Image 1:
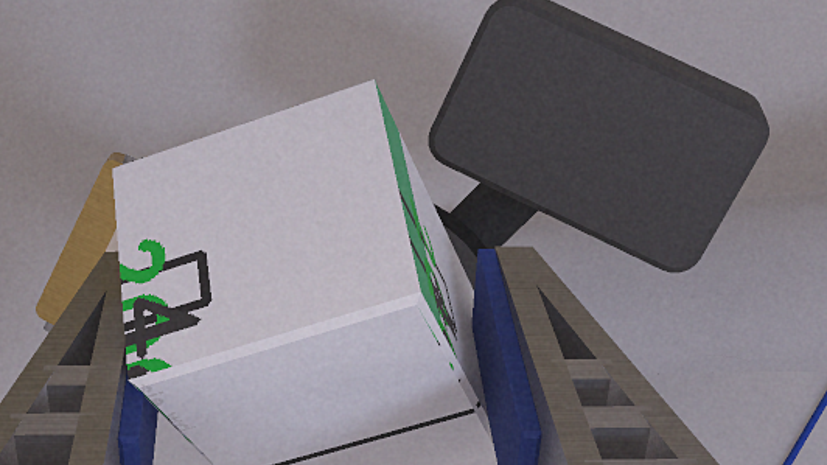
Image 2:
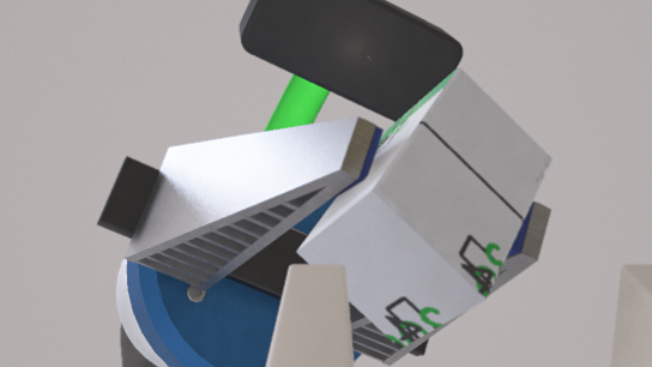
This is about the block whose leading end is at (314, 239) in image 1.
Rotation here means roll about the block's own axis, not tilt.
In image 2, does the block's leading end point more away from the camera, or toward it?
toward
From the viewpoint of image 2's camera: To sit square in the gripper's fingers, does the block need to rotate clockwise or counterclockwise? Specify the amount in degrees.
counterclockwise, 20 deg
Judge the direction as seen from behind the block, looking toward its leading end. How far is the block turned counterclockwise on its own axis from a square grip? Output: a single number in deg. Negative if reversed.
20
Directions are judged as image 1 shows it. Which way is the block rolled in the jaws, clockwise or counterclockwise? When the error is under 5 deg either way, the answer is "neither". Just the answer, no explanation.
counterclockwise
